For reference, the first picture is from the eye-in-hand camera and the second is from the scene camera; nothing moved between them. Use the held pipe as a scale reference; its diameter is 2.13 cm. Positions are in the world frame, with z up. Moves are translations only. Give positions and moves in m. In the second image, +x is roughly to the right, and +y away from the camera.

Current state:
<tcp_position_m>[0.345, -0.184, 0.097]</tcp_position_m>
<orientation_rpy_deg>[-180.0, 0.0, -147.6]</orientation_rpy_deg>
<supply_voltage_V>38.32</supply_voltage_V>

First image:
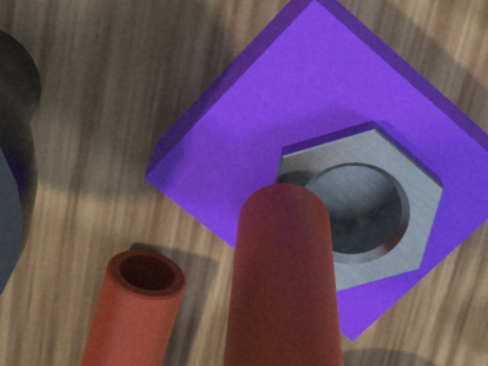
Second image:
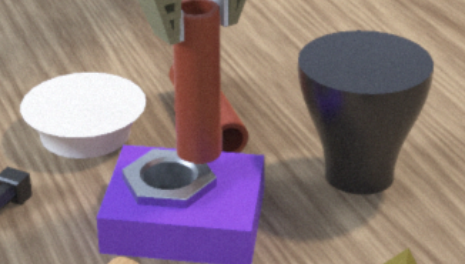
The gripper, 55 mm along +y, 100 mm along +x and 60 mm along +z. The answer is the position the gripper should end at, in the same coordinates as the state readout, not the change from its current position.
[0.445, -0.129, 0.157]
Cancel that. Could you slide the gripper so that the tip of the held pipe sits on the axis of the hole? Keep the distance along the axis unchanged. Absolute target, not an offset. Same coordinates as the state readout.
[0.331, -0.192, 0.097]
